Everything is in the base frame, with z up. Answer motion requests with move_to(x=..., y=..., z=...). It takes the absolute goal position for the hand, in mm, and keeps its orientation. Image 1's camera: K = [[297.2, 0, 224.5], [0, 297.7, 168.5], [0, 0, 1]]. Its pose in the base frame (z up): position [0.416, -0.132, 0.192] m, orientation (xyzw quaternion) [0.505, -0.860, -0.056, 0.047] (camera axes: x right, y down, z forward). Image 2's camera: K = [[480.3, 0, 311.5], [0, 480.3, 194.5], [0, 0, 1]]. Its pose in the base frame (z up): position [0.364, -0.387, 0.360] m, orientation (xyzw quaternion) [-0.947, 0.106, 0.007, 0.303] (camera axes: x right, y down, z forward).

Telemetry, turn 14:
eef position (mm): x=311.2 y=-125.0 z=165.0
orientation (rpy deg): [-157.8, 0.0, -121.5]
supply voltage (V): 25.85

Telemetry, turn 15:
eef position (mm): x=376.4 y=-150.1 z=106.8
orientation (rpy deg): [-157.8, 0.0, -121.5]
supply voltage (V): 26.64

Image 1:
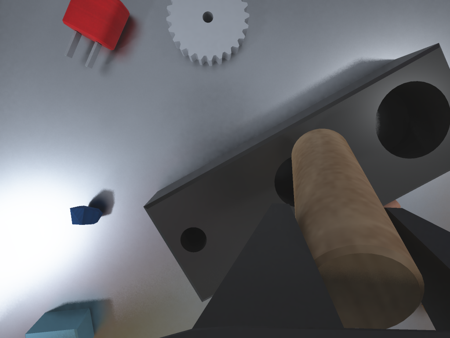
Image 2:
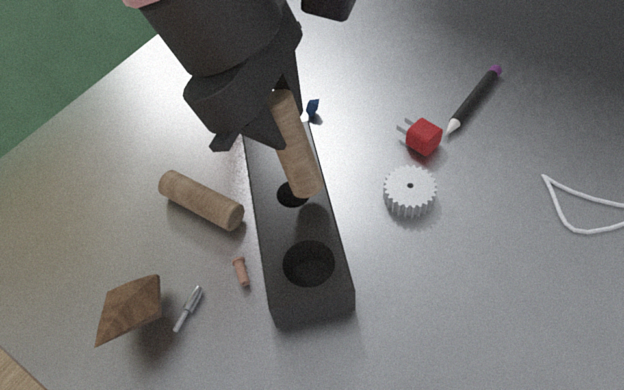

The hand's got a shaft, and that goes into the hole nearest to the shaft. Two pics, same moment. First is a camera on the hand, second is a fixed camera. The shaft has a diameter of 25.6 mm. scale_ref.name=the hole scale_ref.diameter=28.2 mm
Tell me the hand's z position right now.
106.8
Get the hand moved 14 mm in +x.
move_to(x=390.4, y=-150.1, z=106.8)
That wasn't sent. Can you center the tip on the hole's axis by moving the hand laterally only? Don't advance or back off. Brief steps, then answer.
Now at x=376.4 y=-150.1 z=106.8
Move by x=-12.2 y=10.5 z=0.0
x: 376.4 - 12.2 = 364.2
y: -150.1 + 10.5 = -139.6
z: 106.8 + 0.0 = 106.8
Answer: move_to(x=364.2, y=-139.6, z=106.8)
